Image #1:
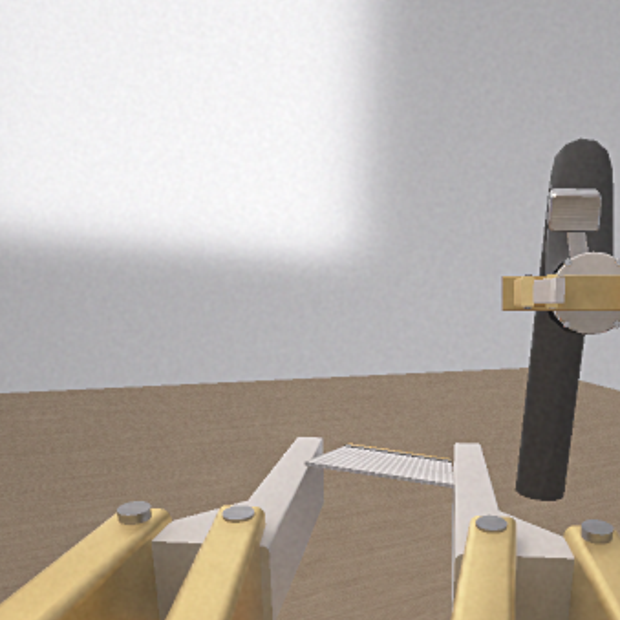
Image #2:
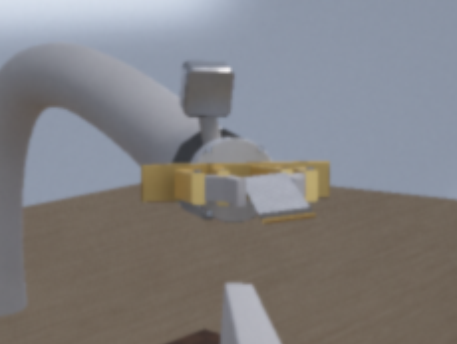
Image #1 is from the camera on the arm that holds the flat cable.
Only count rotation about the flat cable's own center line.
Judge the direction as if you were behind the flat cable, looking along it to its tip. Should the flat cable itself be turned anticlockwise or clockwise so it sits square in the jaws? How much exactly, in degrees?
Anticlockwise, 6°
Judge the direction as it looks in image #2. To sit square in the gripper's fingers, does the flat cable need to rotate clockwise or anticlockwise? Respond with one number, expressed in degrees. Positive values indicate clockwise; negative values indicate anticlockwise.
6
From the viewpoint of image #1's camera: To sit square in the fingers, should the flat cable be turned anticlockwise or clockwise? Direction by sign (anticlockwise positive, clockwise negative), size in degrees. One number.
6
